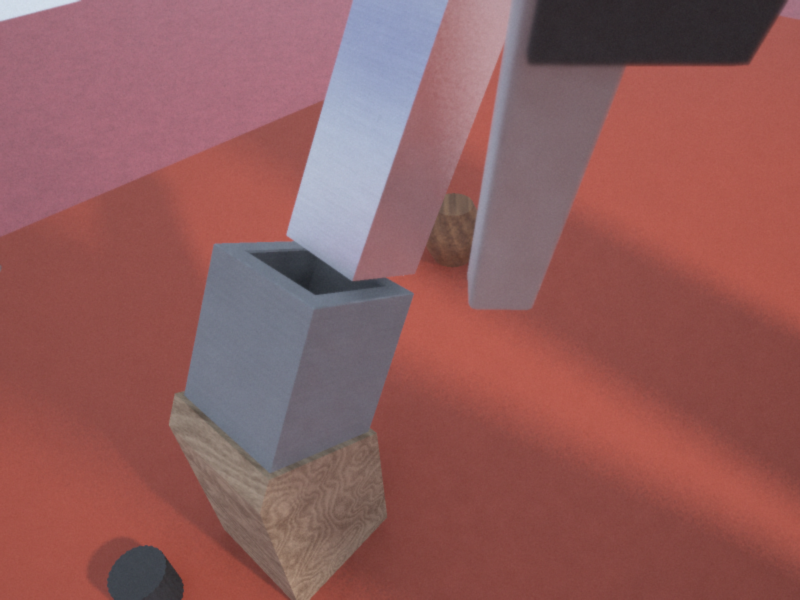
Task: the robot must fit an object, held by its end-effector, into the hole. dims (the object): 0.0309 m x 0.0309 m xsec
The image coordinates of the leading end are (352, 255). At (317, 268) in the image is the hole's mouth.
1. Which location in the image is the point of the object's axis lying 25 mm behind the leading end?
(376, 182)
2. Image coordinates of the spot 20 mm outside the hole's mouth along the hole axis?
(333, 209)
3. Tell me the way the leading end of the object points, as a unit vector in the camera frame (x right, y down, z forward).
[-0.33, 0.86, 0.38]
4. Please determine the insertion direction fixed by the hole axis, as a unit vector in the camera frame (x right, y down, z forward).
[-0.29, 0.89, 0.34]
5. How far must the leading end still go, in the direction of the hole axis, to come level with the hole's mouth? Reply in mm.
6.1 mm
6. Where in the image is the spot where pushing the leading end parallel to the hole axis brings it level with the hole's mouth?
(347, 272)
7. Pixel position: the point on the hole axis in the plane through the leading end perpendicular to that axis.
(322, 251)
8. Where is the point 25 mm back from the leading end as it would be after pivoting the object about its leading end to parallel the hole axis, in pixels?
(373, 180)
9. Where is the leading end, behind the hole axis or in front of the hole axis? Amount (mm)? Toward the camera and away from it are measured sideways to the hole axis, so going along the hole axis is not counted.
4.8 mm behind
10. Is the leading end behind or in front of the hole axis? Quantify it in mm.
4.8 mm behind
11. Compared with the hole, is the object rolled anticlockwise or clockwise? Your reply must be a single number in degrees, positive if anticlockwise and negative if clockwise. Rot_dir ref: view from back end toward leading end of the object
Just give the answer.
-1
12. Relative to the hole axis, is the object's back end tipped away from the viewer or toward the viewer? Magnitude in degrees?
3° toward
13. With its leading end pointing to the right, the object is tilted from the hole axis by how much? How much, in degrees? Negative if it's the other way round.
-3
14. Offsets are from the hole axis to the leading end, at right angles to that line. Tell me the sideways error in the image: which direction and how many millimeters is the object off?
Right, 9.5 mm
